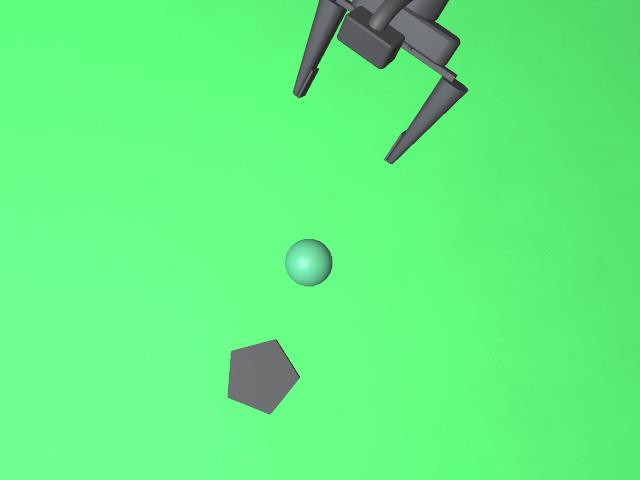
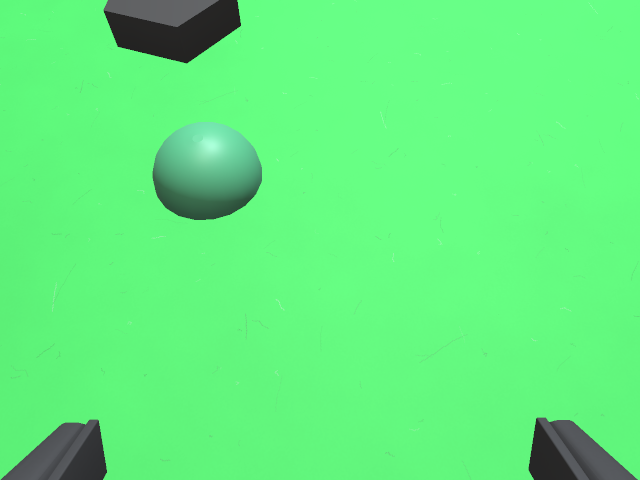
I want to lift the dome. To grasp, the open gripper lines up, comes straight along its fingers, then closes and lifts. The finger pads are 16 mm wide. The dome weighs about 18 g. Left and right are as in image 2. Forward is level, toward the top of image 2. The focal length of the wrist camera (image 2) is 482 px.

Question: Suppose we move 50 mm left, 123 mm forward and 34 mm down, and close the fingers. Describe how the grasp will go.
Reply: It's held firmly, and lifts cleanly.

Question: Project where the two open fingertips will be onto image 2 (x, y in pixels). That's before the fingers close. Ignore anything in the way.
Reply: (85, 159) and (322, 158)

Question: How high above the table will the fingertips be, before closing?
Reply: 12 mm

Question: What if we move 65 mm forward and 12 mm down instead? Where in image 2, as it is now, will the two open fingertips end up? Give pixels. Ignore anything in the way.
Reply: (163, 245) and (472, 244)

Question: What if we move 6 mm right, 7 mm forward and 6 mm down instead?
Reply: (141, 419) and (539, 417)
